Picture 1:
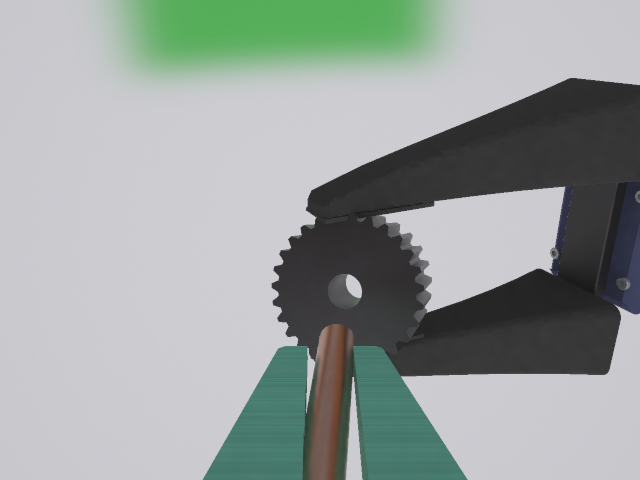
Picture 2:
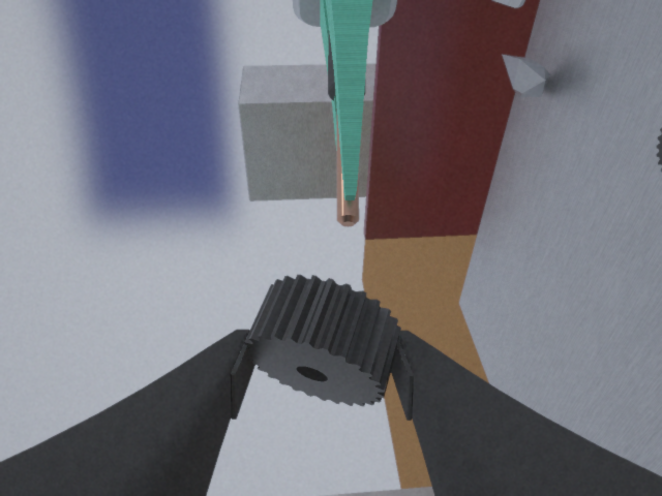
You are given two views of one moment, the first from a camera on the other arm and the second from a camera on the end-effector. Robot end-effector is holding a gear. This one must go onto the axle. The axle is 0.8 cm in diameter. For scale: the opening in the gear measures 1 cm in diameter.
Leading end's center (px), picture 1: (344, 291)
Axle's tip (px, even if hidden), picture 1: (337, 335)
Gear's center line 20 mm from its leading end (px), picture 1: (360, 283)
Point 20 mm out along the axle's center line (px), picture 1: (342, 295)
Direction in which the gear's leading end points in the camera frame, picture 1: [-0.29, 0.04, -0.95]
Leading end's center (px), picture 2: (333, 314)
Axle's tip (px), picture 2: (348, 224)
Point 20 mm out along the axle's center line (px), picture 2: (348, 279)
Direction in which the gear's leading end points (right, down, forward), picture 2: [0.31, -0.78, 0.54]
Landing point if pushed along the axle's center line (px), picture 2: (333, 224)
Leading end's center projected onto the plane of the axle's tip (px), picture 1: (337, 354)
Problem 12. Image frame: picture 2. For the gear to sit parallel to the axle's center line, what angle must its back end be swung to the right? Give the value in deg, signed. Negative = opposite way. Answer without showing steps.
17.6
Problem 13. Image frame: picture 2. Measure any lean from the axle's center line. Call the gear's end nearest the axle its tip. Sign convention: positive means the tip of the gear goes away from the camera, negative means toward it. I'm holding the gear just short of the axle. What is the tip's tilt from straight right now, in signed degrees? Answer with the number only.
13.4
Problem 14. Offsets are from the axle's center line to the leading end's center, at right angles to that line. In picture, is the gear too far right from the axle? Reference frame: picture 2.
No
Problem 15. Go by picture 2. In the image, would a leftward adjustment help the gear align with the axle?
No
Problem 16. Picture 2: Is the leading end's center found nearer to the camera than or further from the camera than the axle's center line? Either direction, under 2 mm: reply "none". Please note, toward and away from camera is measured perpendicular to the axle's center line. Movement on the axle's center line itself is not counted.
none
